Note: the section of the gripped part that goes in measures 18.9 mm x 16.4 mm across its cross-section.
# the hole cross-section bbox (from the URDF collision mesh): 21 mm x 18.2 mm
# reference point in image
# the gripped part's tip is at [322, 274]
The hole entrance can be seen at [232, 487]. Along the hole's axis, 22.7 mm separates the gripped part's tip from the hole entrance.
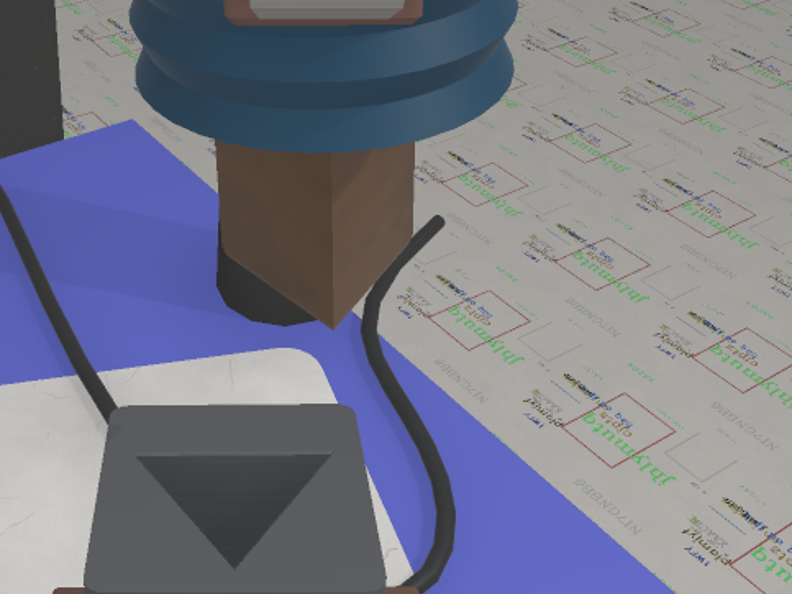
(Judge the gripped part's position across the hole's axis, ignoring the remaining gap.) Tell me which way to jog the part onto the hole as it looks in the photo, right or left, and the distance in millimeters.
Left, 8.7 millimeters
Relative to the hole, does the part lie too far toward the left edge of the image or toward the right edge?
It lies too far toward the right edge.
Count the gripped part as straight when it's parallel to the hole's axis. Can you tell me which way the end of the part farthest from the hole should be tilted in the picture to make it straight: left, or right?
Right
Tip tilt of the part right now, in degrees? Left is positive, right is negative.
-2°
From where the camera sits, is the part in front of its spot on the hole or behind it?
behind
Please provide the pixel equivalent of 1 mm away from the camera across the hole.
5.9
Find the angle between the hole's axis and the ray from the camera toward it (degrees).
53°
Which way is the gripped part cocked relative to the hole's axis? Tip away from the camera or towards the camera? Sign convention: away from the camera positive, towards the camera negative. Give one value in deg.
+2
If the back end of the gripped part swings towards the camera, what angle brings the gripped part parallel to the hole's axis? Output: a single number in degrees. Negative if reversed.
-2
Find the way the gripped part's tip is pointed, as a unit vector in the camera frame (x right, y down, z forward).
[0.08, 0.87, 0.49]
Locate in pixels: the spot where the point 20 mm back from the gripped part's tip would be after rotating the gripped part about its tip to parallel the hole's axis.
[328, 69]
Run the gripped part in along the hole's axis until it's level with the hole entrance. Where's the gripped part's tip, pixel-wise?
[316, 469]
